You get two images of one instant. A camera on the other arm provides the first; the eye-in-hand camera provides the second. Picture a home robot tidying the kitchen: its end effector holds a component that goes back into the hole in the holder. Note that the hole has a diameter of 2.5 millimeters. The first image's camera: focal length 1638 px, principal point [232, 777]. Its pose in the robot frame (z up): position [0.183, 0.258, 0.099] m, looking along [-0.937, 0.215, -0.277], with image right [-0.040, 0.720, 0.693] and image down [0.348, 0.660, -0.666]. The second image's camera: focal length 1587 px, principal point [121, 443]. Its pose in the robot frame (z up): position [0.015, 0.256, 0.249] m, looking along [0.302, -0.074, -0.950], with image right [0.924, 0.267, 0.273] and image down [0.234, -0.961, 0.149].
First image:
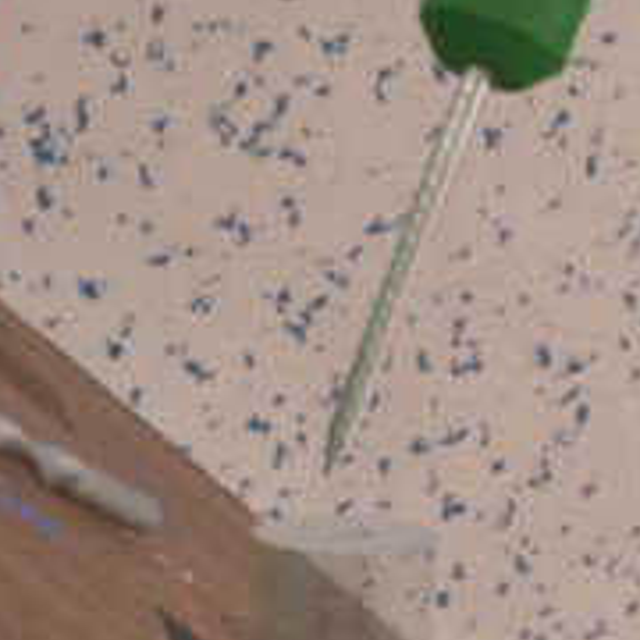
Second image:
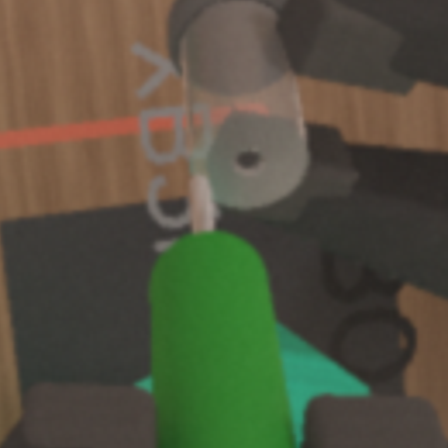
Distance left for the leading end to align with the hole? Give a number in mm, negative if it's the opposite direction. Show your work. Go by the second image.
Leading end at [197, 175], hole at [248, 162]
Gap along the axis ≈ 2.8 mm
Pushed straight in, it lands at [196, 158]
Its miss has a component of 51.6 px left
Scale that way ≈ 9.28 px/mm
Offset = 51.6 / 9.28 = 5.6 mm
=> -5.6

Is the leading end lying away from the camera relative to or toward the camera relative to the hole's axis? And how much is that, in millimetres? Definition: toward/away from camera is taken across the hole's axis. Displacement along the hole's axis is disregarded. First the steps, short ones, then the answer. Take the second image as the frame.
The second image: leading end at [197, 175], hole at [248, 162]
The first image: leading end at [325, 477], hole at [347, 533]
Let g be the gap along the axis, d the offset away from the second image's camera, and s the offset to the right in the second image
s ≈ -5.6 mm
In the second image it looks 0.6 mm out along the axis: 0.64 g + 0.77 d + 0.02 s = 0.6
In the first image it looks 3.9 mm out along the axis: 0.98 g - 0.11 d - 0.17 s = 3.9
Solving: g = 2.8 mm, d = -1.4 mm
=> toward, 1.4 mm

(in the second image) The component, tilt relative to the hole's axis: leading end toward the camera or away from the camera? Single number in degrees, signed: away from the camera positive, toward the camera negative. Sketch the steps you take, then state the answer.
If it were straight, the component would be seen about 40° from end-on
It's seen about 19° from end-on
Its tail end leans 40 - 19 = 21° toward the camera, so its leading end points away from the camera
=> 21
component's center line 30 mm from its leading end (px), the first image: [486, 52]
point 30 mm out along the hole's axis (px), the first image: [371, 52]
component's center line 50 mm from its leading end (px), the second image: [217, 380]
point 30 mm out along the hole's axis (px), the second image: [271, 363]
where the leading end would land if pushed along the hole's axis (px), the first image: [323, 516]

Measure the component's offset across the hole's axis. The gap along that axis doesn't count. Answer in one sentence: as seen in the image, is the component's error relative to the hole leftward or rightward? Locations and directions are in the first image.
Its error is leftward.

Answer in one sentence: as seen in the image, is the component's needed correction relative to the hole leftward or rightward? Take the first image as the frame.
Its needed correction is rightward.
